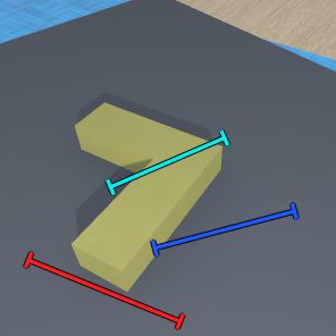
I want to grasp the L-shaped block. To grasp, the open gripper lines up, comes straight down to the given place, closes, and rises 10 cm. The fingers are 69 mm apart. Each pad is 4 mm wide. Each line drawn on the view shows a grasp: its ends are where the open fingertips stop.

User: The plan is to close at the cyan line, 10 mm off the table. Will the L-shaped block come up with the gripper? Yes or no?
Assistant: Yes
